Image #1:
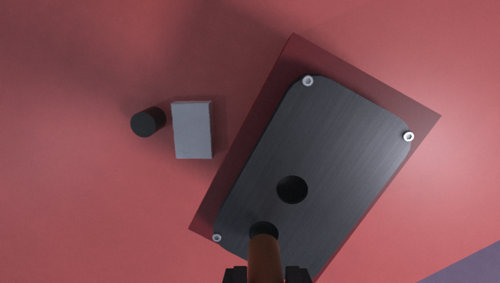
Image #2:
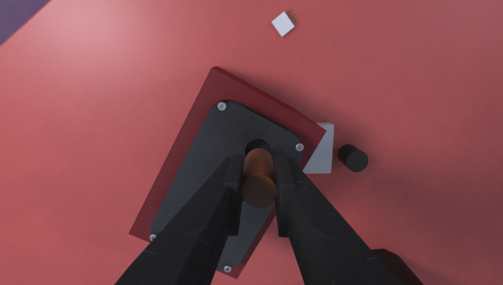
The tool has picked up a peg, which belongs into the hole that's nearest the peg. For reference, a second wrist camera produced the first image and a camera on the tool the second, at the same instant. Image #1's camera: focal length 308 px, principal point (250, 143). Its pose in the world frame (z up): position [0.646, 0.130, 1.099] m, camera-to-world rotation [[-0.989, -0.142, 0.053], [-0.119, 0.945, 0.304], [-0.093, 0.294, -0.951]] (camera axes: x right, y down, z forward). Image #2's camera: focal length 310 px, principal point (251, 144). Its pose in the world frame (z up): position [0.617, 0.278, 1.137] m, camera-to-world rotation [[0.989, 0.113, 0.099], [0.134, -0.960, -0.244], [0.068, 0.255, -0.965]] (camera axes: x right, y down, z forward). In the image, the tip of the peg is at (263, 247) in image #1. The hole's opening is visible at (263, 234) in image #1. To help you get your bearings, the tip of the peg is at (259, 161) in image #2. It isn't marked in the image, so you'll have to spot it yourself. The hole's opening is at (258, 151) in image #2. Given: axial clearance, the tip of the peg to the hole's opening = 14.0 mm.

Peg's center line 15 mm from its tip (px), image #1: (264, 267)
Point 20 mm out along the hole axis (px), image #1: (261, 257)
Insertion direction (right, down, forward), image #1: [0.09, -0.29, 0.95]
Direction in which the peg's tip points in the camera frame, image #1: [0.00, -0.30, 0.95]
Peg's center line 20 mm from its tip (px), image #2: (259, 172)
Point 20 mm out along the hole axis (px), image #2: (261, 161)
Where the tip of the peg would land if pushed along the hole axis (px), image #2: (257, 154)
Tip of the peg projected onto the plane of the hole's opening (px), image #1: (264, 231)
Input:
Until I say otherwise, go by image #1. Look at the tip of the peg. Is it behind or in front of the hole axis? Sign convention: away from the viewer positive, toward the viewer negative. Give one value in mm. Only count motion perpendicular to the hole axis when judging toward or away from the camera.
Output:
-1.7
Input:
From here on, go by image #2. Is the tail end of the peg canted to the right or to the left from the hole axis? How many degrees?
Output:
5 degrees left
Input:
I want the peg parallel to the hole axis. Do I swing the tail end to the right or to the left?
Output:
Right
